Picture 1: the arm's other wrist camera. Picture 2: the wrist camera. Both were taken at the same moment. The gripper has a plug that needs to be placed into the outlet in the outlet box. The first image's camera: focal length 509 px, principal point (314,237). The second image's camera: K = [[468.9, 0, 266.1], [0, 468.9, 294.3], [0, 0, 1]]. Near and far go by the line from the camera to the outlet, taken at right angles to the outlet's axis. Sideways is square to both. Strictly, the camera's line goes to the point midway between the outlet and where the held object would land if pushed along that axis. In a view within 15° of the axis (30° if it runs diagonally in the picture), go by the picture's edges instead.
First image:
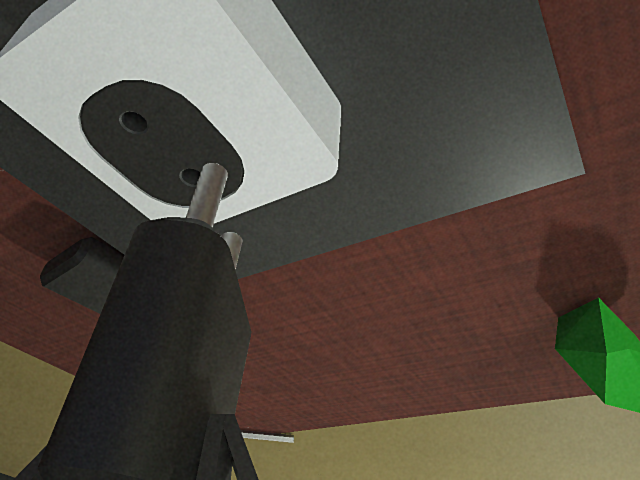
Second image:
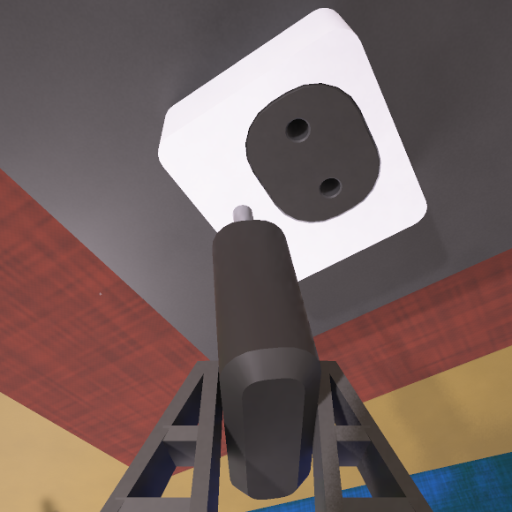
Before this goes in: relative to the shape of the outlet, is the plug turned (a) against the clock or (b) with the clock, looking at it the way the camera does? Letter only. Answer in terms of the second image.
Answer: b
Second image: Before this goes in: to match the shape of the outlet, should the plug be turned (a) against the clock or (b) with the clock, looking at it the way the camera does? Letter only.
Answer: a
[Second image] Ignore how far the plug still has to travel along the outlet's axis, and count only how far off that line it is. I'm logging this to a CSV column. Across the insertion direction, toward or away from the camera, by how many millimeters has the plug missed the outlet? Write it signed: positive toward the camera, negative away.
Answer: -5
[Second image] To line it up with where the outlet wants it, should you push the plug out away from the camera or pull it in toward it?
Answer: Pull in
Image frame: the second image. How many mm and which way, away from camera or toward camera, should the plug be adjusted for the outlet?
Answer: 5 mm toward the camera.
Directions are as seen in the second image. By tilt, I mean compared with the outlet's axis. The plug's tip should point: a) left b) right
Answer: b
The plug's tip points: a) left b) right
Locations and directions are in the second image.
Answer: a
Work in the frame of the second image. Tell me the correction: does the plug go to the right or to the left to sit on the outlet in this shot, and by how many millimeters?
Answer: To the right, 21 millimeters
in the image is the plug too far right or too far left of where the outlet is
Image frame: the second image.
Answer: too far left
